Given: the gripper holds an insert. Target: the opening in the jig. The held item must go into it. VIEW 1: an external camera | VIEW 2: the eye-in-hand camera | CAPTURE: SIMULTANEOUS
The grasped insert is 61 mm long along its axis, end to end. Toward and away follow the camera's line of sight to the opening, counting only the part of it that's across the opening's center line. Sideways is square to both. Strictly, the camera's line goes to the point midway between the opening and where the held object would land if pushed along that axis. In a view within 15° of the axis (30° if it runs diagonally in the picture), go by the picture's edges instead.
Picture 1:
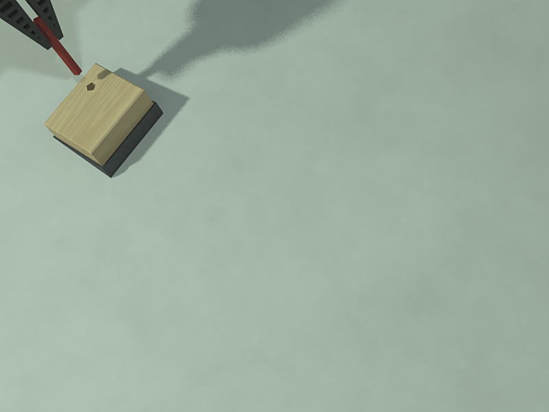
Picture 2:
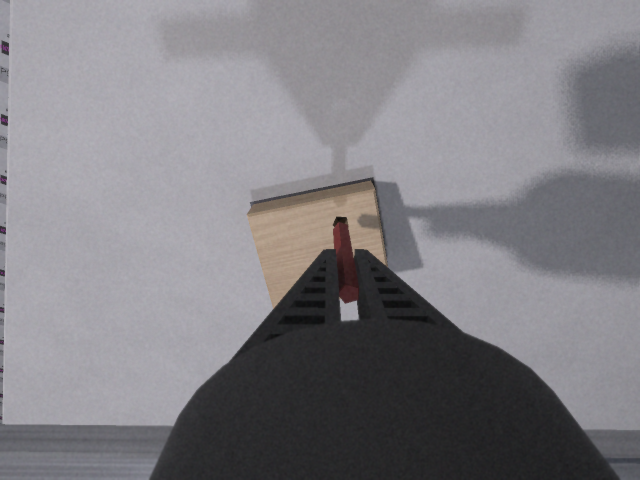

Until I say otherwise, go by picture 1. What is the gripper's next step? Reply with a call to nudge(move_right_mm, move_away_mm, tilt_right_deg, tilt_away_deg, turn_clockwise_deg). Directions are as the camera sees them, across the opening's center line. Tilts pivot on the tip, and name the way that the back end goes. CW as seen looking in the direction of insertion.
nudge(0.8, -2.9, 0, 0, -11)

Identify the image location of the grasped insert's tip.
(78, 72)

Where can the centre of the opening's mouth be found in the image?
(91, 86)

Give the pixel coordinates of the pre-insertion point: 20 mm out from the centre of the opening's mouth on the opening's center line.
(78, 71)

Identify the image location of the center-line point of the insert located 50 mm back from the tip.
(44, 29)

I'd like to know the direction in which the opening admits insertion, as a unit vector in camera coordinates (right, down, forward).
[0.25, 0.43, 0.87]

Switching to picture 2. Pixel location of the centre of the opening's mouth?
(340, 223)

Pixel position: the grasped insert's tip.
(341, 229)

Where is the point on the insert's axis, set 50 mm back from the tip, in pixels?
(347, 278)

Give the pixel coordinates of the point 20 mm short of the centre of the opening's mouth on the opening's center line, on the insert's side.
(342, 237)

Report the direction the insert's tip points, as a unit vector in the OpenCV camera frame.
[0.01, -0.34, 0.94]

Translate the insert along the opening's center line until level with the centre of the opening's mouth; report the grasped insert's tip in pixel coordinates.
(339, 217)

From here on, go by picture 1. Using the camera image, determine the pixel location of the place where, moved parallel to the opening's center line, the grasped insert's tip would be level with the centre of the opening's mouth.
(88, 85)
